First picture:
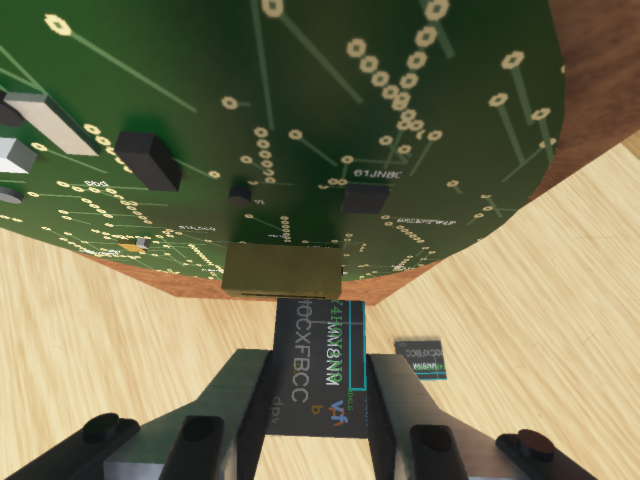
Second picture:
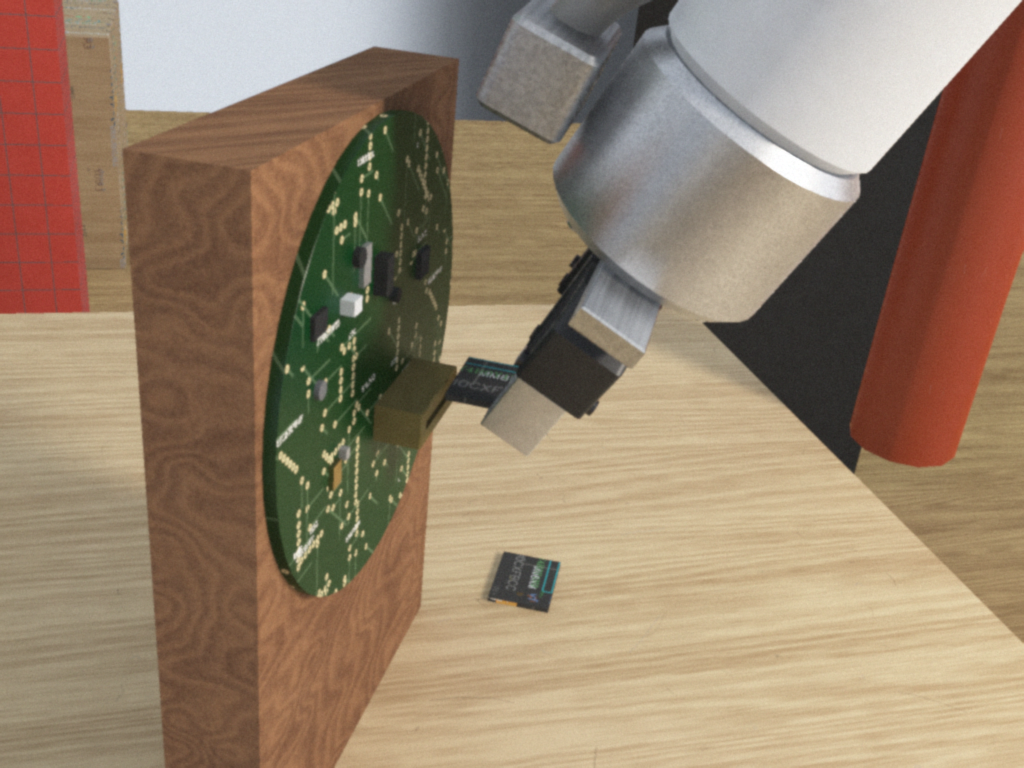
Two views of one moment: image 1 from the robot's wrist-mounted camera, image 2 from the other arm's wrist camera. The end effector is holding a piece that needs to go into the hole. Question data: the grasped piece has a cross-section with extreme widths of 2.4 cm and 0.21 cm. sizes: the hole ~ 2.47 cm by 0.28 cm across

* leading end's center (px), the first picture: (321, 299)
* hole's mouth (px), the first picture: (282, 296)
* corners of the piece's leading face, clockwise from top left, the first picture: (277, 297), (364, 300), (363, 302), (278, 299)
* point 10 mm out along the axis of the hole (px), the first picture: (279, 331)
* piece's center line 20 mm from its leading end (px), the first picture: (318, 379)
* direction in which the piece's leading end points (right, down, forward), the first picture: [0.03, -0.93, 0.37]
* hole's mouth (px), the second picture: (439, 406)
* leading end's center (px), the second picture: (456, 377)
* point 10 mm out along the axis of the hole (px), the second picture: (473, 413)
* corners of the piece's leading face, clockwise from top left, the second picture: (468, 356), (468, 362), (444, 399), (444, 393)
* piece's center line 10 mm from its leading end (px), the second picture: (489, 383)
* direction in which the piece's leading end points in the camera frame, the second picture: [-0.97, -0.19, 0.17]
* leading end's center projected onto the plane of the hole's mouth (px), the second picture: (452, 376)
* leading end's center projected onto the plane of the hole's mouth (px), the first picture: (321, 294)
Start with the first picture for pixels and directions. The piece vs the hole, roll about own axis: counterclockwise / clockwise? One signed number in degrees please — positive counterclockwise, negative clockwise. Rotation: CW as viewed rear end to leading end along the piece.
3
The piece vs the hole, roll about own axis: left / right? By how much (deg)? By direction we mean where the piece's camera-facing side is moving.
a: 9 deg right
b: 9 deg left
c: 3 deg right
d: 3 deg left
d
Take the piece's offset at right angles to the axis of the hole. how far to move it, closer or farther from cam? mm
farther, 5 mm
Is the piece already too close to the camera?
Yes
